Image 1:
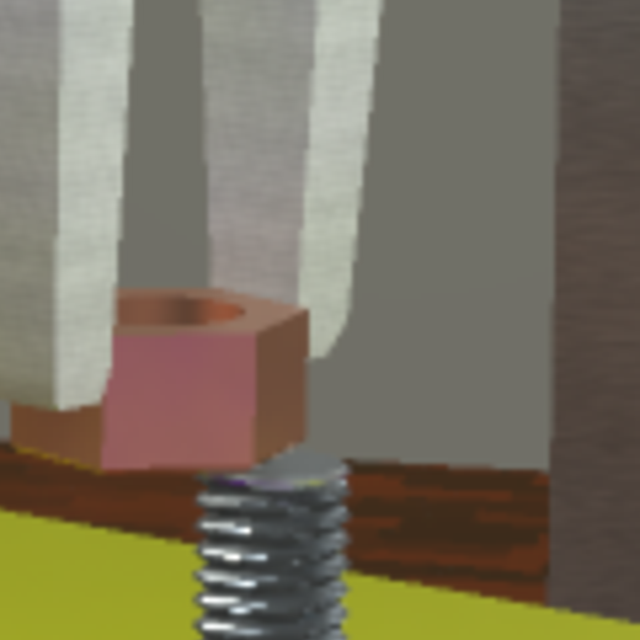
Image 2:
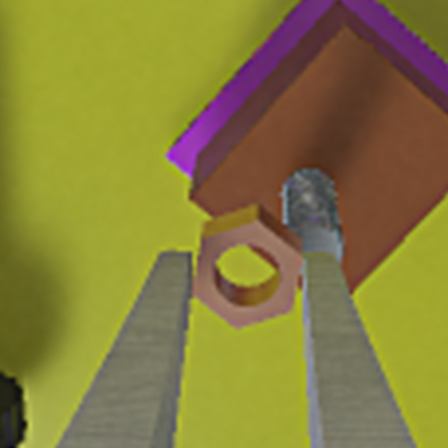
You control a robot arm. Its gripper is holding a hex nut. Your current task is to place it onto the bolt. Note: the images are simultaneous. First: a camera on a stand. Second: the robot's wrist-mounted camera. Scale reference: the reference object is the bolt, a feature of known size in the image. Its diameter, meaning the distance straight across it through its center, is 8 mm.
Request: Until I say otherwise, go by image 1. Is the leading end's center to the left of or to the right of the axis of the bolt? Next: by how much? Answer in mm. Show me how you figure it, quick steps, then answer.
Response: Leading end at [158, 447], bolt at [273, 463]
Gap along the axis ≈ 2.1 mm
Pushed straight on, it lands at [158, 488]
Its miss has a component of 114.4 px to the left
Scale that way ≈ 20.04 px/mm
Offset = 114.4 / 20.04 = 5.7 mm
So: 5.7 mm left
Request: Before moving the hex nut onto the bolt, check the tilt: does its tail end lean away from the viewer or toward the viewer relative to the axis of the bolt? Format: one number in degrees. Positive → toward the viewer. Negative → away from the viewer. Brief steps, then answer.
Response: If it were straight, the hex nut would be seen about 79° from end-on
It's seen about 79° from end-on
Its tail end leans 79 - 79 = 0°
So: 0
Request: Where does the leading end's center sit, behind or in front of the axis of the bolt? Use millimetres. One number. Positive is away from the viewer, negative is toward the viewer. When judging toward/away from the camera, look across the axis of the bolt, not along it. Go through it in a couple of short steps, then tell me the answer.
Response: Image 1: leading end at [158, 447], bolt at [273, 463]
Image 2: leading end at [247, 256], bolt at [314, 251]
Let g be the gap along the axis, d the offset away from image 1's camera, and s the offset to the right in image 1
s ≈ -5.7 mm
In image 1 it looks 0.7 mm out along the axis: 0.98 g + 0.2 d = 0.7
In image 2 it looks -8.6 mm across the axis (right is positive): 0.83 d + 0.56 s = -8.6
Solving: g = 2.0 mm, d = -6.5 mm
So: -6.5
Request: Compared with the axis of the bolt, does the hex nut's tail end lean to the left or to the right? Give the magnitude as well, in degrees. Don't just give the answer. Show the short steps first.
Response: Leading end at [158, 447]
10 mm back along its center line: [161, 246]
If it were straight, that would be at [161, 246]
The difference has a component of 0.0 px to the right
At about 20.36 px/mm, that's 0.0 / 20.36 = 0.0 mm
Its tail end leans asin(0.0 / 10) = 0° that way
So: 0°
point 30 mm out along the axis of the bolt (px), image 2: [324, 351]
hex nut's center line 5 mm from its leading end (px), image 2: [247, 270]
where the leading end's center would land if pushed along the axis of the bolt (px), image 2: [248, 250]
